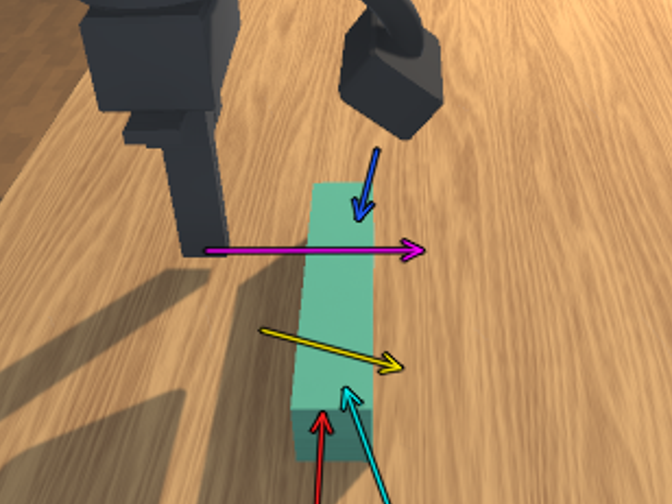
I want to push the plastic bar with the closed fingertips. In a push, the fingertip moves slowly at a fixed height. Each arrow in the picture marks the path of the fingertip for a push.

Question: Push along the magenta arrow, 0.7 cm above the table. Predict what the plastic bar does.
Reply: It slides, and turns clockwise by about 40° (seen from above).
